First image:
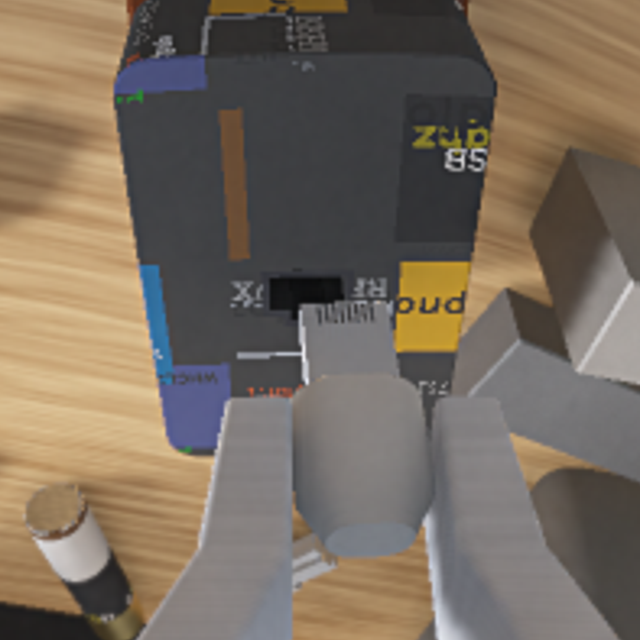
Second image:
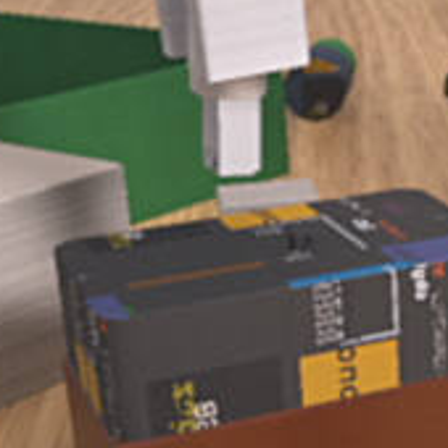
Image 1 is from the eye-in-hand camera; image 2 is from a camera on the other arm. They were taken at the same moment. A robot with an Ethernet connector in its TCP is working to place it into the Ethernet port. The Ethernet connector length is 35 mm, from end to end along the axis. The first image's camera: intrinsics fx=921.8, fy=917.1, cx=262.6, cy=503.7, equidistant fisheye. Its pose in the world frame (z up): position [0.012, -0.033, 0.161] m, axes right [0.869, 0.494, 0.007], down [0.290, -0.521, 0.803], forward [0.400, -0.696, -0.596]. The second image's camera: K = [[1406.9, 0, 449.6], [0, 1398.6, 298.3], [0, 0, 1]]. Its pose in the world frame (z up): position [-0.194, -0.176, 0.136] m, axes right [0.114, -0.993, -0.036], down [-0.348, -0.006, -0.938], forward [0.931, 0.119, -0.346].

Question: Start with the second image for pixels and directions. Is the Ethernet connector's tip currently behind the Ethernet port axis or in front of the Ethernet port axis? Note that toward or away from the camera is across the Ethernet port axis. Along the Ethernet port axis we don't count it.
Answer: Behind
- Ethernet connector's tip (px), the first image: (342, 317)
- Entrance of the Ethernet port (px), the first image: (307, 293)
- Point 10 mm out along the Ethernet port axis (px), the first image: (310, 336)
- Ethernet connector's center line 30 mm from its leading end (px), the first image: (366, 504)
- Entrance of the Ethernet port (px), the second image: (282, 243)
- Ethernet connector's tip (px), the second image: (228, 170)
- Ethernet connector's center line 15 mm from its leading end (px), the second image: (227, 93)
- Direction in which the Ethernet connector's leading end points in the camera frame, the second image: [-0.03, 0.96, 0.28]
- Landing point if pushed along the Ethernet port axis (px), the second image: (235, 244)
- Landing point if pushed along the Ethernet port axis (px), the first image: (335, 250)
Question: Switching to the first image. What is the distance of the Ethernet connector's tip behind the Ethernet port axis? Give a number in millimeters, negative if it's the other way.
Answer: -8.0
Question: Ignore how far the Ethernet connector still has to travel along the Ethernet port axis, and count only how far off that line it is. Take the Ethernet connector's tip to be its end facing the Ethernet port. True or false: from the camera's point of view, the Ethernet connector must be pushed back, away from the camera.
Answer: True
